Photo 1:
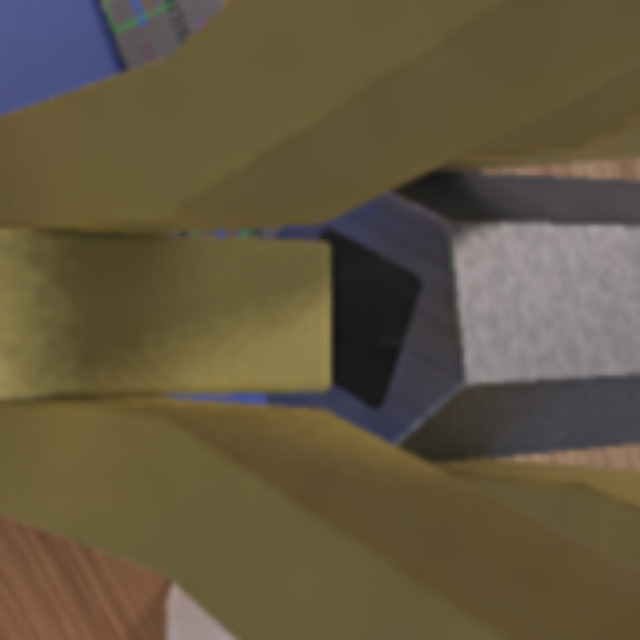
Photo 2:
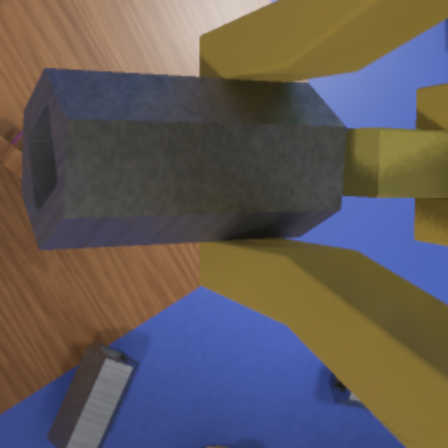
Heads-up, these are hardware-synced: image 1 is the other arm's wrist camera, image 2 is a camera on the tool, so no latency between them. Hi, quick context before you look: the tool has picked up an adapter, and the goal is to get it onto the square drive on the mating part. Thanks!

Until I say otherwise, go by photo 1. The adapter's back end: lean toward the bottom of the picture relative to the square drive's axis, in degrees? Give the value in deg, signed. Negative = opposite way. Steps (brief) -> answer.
Leading end at (351, 317)
30 mm back along its center line: (556, 312)
If it were straight, that would be at (563, 318)
The difference has a component of 6.0 px toward the top of the picture
At about 9.93 px/mm, that's 6.0 / 9.93 = 0.6 mm
Its back end leans asin(0.6 / 30) = 1° that way, so its leading end points toward the bottom of the picture
Final answer: -1
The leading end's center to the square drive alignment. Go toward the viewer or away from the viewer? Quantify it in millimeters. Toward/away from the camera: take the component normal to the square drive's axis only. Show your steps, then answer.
Photo 1: leading end at (351, 317), square drive at (278, 316)
Photo 2: leading end at (305, 160), square drive at (356, 162)
Let g be the gap along the axis, d the offset away from photo 1's camera, and s the offset downward in photo 1
s ≈ 0.0 mm
In photo 1 it looks 6.6 mm out along the axis: 0.73 g - 0.69 d = 6.6
In photo 2 it looks 9.1 mm out along the axis: 0.78 g + 0.62 d + 0.01 s = 9.1
Solving: g = 10.5 mm, d = 1.5 mm
Final answer: 1.5 mm toward
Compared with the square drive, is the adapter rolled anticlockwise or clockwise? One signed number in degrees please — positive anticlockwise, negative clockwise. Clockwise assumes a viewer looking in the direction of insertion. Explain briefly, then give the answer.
Across its leading end, its midline runs from (312, 436) to (391, 192)
Matched to the square drive, that would run from (353, 450) to (349, 183)
So it's rolled about 24° anticlockwise
Final answer: +24
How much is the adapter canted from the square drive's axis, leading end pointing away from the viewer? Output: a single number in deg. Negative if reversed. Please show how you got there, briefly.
Leading end at (351, 317)
30 mm back along its center line: (556, 312)
If it were straight, that would be at (563, 318)
The difference has a component of 7.3 px away from the viewer
At about 8.13 px/mm, that's 7.3 / 8.13 = 0.9 mm
Its back end leans asin(0.9 / 30) = 2° that way, so its leading end points toward the viewer
Final answer: -2
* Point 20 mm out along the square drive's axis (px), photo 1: (435, 317)
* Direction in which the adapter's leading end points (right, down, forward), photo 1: [-0.78, 0.01, -0.62]
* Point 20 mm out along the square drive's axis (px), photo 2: (264, 159)
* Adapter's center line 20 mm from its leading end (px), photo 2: (205, 160)
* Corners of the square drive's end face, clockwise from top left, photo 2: (336, 129), (379, 126), (378, 198), (334, 195)
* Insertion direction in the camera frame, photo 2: [0.87, 0.02, 0.50]
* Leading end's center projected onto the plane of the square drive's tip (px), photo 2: (351, 162)
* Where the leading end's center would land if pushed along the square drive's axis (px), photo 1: (266, 316)
